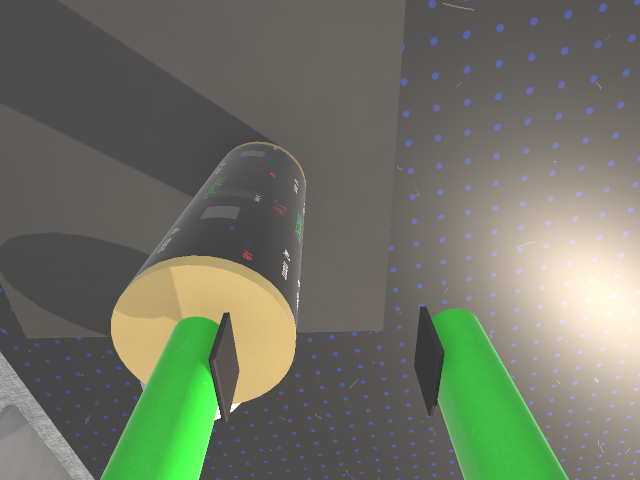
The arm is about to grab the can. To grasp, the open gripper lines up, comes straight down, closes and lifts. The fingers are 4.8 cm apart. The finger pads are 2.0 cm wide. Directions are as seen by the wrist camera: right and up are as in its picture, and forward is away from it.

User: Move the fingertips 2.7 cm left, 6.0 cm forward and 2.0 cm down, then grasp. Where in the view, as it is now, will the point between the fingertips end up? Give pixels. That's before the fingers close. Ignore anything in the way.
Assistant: (258, 350)

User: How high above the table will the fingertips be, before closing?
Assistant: 9.8 cm

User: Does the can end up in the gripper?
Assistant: No

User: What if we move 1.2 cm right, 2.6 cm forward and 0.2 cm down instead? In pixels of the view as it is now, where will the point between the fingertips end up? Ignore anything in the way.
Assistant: (361, 325)

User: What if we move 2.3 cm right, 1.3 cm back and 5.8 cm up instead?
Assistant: (427, 101)
